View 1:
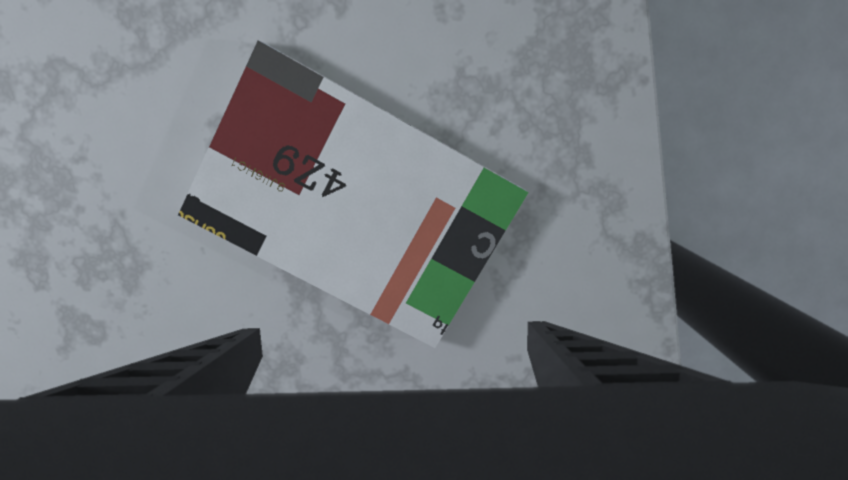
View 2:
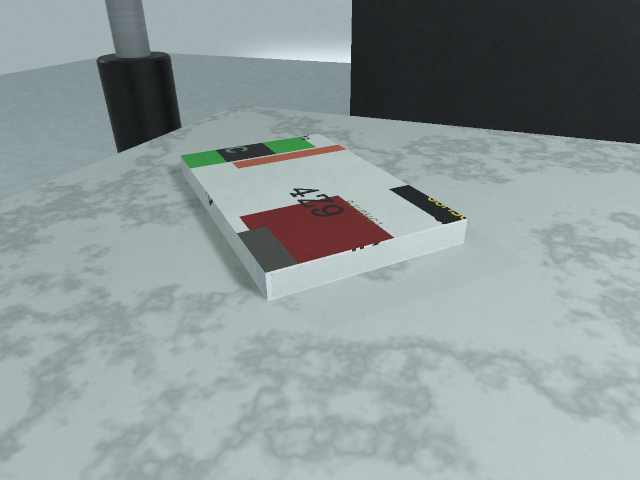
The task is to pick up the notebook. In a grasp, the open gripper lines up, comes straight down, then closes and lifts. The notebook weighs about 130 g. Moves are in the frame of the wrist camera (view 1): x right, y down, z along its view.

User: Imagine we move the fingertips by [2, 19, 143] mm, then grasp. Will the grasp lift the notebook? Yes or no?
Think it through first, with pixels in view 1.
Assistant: Open fingertips: [345, 329] and [479, 325]
Their height above the table: 8 mm
Way in: clear.
The fingers overlap it by 4 mm from their tips.
They meet a corner or a slope.
That's too steep for friction to hold.
Answer: No

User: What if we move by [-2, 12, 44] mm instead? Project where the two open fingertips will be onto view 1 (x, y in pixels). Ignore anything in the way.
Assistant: [294, 355] and [498, 350]

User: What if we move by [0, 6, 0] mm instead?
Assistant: [261, 366] and [527, 360]

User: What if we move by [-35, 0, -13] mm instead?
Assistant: [99, 351] and [389, 344]

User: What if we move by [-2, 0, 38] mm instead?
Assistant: [289, 321] and [500, 315]
